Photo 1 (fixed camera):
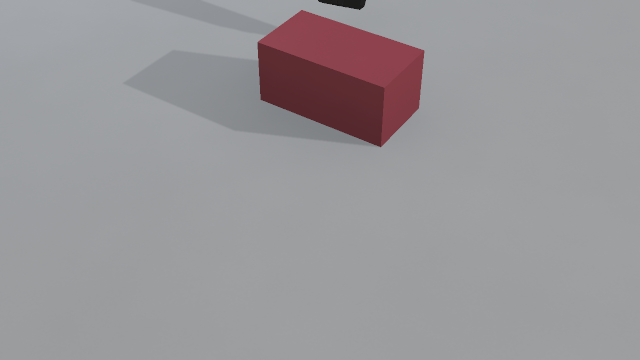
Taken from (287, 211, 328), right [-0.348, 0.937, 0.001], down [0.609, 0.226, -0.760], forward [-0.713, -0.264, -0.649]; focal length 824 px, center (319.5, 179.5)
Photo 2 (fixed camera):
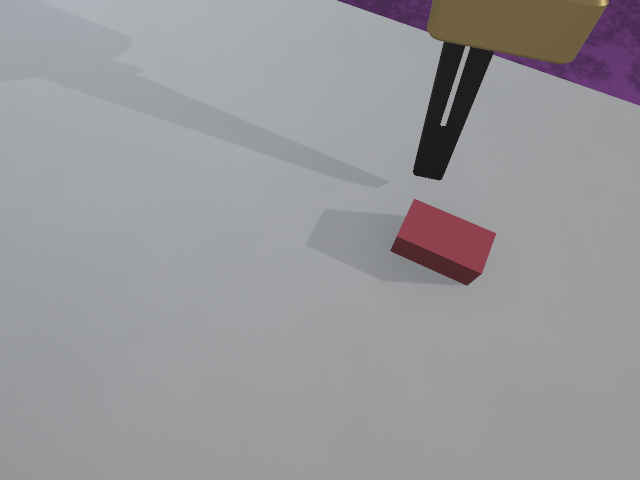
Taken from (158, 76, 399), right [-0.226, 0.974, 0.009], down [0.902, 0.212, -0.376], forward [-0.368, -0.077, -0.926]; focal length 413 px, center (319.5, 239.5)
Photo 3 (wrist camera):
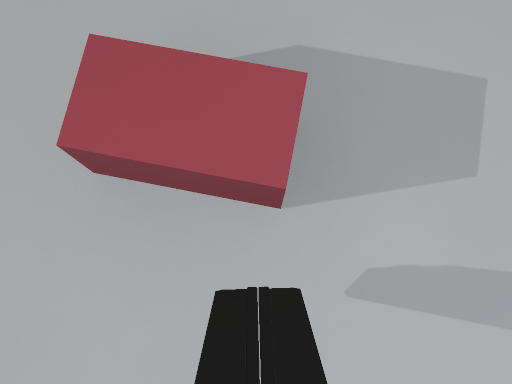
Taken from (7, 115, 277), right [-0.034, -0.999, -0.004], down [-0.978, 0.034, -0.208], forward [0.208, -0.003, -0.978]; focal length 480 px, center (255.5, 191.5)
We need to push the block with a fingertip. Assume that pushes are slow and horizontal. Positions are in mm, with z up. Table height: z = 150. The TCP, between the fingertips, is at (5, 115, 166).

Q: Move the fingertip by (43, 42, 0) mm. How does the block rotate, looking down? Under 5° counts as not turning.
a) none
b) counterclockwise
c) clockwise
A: c
